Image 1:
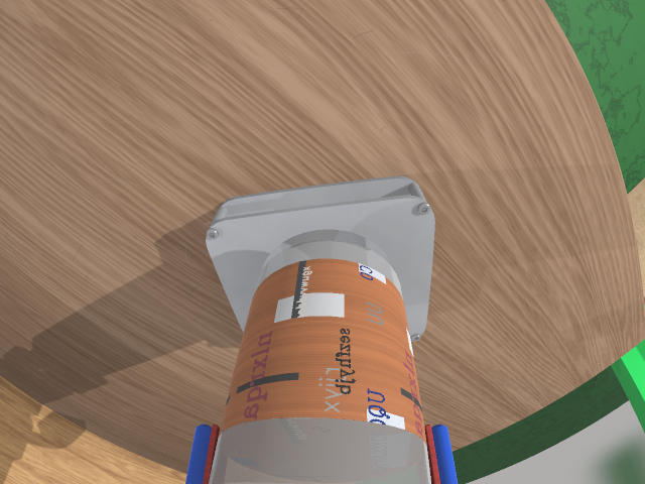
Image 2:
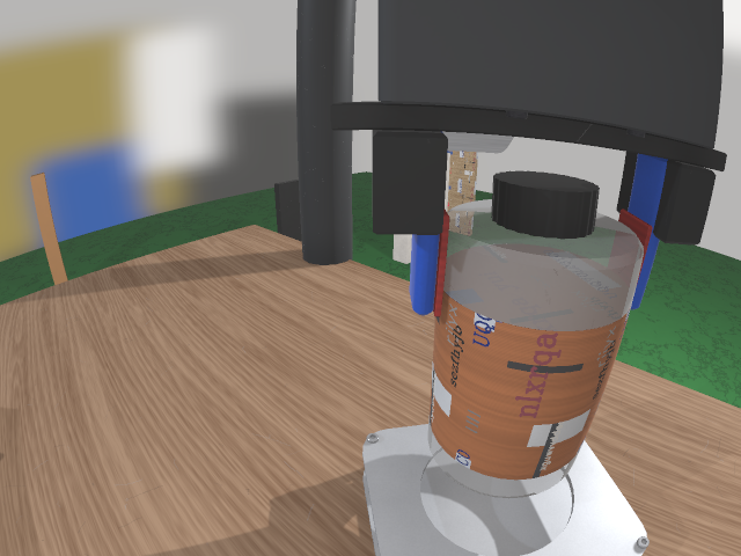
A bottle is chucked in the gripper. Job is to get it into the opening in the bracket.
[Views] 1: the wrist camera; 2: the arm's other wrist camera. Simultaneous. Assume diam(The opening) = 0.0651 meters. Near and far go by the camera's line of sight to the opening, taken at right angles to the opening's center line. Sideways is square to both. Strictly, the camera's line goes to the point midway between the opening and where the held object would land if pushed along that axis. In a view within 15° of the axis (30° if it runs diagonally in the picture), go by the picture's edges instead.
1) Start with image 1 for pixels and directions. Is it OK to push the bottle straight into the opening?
Not yet. Tilt the bottle's back end 2.3° right, pivoting on its leading end. Shift the bottle 11.2 mm away from the camera. Then push it straight in.

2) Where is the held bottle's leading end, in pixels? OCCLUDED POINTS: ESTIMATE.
(328, 296)

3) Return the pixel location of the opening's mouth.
(327, 286)

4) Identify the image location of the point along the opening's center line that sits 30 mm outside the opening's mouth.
(328, 334)

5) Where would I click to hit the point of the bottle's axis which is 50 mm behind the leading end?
(324, 403)

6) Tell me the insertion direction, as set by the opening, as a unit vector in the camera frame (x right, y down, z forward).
[0.00, -0.57, 0.82]

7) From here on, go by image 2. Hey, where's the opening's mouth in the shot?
(499, 487)

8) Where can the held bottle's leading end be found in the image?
(503, 438)

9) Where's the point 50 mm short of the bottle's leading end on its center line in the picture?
(526, 332)

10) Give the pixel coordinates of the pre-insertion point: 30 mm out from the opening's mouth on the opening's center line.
(517, 439)

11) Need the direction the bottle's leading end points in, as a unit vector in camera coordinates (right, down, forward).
[0.04, 0.91, 0.41]

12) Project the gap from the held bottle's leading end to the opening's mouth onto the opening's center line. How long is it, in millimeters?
18.5 mm

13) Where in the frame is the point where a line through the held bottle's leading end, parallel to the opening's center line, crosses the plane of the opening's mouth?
(493, 467)

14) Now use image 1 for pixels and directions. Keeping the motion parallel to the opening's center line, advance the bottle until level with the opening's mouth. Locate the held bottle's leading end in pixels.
(327, 268)
